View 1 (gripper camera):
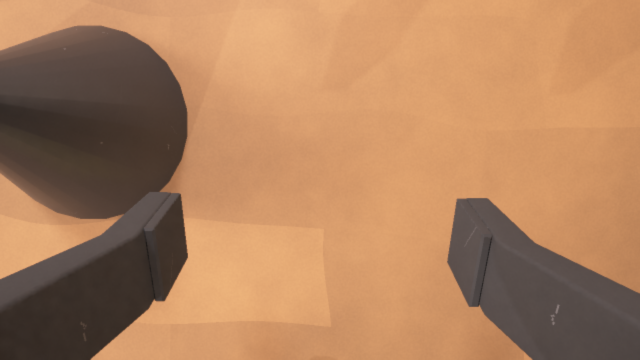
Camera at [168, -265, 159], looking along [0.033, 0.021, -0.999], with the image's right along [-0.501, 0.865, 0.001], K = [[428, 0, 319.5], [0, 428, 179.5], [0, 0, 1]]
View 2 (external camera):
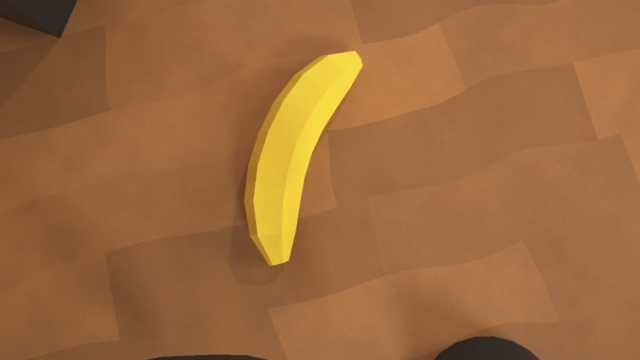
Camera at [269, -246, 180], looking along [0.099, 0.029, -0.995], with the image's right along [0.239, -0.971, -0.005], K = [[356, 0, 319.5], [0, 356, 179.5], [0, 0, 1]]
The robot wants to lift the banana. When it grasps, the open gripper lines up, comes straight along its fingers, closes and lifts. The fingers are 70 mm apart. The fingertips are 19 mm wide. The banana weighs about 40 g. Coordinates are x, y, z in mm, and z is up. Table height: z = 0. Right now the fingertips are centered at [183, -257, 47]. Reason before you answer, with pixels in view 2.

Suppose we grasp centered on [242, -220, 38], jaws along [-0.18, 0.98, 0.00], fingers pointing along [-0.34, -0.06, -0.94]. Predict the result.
Open fingertips: [151, 262] and [329, 273]
Their height above the table: 38 mm
Way in: clear.
Between the pads: nothing. They close 27 mm short of it.
Answer: The fingers miss it, and close on air.
